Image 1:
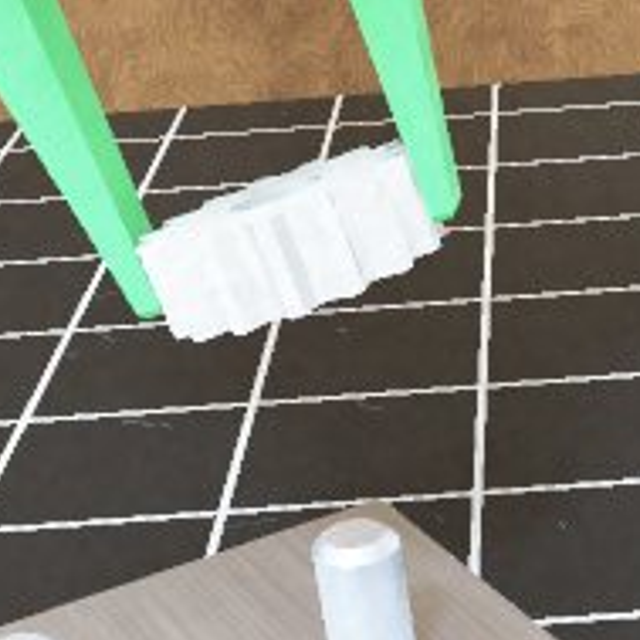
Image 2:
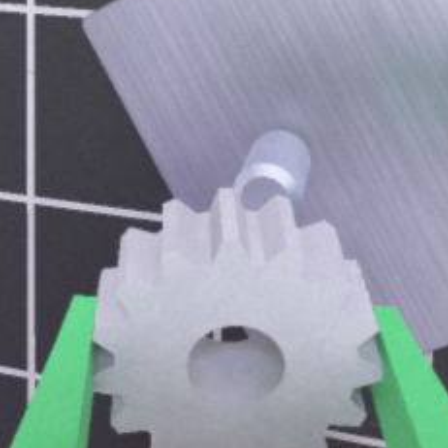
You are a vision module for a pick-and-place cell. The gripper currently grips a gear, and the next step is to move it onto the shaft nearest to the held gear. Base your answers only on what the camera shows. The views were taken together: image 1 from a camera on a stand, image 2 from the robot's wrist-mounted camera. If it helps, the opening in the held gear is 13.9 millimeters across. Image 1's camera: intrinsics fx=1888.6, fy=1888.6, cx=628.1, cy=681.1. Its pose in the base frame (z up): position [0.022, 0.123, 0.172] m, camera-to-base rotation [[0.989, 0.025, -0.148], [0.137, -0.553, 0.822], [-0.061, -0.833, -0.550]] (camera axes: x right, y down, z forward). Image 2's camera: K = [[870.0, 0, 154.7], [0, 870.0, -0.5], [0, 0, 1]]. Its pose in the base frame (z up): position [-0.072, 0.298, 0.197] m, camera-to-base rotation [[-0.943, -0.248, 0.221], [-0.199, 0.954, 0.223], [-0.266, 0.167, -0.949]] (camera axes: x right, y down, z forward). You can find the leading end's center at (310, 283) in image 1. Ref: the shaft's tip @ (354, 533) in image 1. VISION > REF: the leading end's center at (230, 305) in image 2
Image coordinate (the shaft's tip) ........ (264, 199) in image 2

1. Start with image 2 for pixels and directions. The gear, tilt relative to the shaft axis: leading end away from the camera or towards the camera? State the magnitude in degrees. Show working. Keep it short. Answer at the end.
Leading end at (230, 305)
10 mm back along its center line: (234, 350)
If it were straight, that would be at (217, 339)
The difference has a component of 3.9 px away from the camera
At about 6.08 px/mm, that's 3.9 / 6.08 = 0.6 mm
Its rear end leans asin(0.6 / 10) = 3° that way, so its leading end points towards the camera
Answer: 3° towards

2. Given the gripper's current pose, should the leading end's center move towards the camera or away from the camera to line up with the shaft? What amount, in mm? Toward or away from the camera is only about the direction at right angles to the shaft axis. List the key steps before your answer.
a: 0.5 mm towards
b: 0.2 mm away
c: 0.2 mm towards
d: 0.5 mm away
Image 2: leading end at (230, 305), shaft at (264, 199)
Image 1: leading end at (310, 283), shaft at (354, 533)
Let g be the gap along the axis, d the offset away from image 2's camera, and s the offset to the right in image 2
s ≈ 0.9 mm
In image 2 it looks 17.2 mm out along the axis: 0.41 g + 0.91 d - 0.01 s = 17.2
In image 1 it looks 36.4 mm out along the axis: 0.88 g + 0.43 d + 0.2 s = 36.4
Solving: g = 40.9 mm, d = 0.5 mm
Answer: a
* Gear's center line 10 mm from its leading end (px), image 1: (283, 216)
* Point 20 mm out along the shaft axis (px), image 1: (335, 416)
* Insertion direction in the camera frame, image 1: [0.06, 0.83, 0.55]
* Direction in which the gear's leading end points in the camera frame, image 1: [0.31, 0.86, 0.41]
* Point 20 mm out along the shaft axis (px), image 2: (248, 242)
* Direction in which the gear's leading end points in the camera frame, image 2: [0.02, -0.31, 0.95]
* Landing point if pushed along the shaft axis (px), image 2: (267, 204)
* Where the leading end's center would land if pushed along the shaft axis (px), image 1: (350, 530)

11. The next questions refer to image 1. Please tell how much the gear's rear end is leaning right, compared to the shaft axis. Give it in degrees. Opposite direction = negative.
-13
